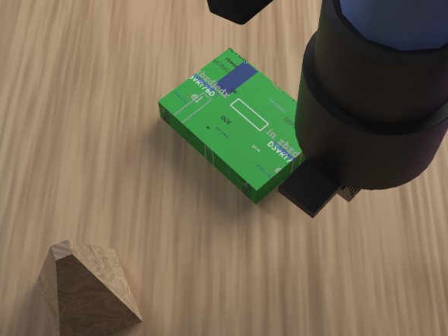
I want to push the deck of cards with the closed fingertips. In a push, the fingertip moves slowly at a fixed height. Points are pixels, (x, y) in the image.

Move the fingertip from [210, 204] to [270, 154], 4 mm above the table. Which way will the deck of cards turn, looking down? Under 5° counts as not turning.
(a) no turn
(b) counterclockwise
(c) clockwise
b
